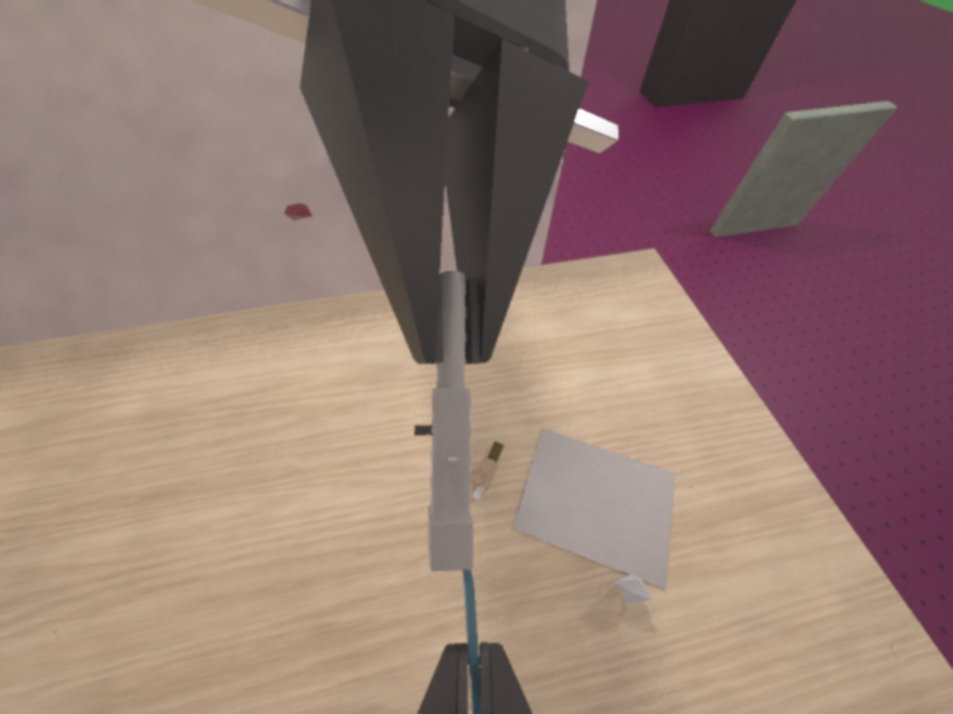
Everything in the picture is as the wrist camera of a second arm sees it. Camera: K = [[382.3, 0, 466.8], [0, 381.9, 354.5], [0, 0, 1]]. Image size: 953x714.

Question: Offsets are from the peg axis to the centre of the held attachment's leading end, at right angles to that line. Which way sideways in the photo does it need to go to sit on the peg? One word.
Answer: right

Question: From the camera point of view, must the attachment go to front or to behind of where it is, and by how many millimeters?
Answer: To front, 2.8 mm

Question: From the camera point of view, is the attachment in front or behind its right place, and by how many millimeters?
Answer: Behind, 2.8 mm

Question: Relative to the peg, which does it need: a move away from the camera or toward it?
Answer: toward

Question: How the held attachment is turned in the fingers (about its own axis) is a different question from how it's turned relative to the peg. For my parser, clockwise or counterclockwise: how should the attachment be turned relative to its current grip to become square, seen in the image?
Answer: counterclockwise

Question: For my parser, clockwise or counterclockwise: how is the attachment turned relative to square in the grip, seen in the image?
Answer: clockwise

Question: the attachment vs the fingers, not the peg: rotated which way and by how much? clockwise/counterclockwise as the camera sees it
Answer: clockwise, 20°

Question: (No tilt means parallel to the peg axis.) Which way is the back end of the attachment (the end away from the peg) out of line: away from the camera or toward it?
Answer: Away from the camera

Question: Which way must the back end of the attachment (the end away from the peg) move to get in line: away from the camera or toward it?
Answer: Toward it

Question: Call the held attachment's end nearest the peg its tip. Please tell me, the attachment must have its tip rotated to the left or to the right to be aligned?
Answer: To the right.

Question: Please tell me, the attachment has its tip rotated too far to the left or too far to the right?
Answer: Too far to the left.
